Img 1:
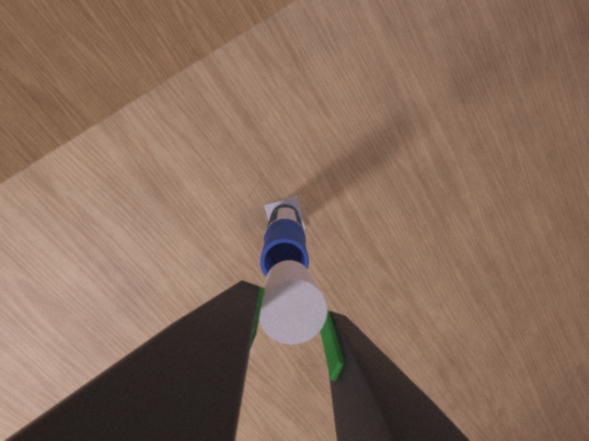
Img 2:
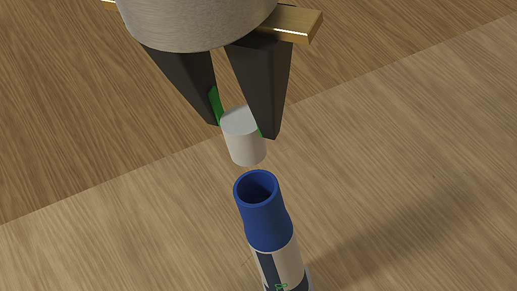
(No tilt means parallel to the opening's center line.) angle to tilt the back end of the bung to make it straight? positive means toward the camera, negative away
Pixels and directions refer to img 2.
+2.2°
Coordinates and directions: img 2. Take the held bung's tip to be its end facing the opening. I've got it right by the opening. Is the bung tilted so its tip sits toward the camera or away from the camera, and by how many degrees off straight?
Tip toward the camera, 2.2°
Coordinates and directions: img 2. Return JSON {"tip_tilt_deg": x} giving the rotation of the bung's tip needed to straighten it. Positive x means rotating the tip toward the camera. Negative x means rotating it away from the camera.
{"tip_tilt_deg": -2.2}
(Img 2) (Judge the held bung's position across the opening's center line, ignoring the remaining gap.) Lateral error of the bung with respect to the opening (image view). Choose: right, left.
Right
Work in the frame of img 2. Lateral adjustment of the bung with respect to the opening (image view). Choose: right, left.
Left
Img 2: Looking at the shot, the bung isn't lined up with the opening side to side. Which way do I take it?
Left
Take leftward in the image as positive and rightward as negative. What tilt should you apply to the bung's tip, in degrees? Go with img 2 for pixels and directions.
-3.7°
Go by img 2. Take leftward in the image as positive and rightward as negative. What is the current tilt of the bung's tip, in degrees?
3.7°
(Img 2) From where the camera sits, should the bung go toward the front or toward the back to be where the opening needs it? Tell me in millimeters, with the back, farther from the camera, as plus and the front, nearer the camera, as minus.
-1.3 mm
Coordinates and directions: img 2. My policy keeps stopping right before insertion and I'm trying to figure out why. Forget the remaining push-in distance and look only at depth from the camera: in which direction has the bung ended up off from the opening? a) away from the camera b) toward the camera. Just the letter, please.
a
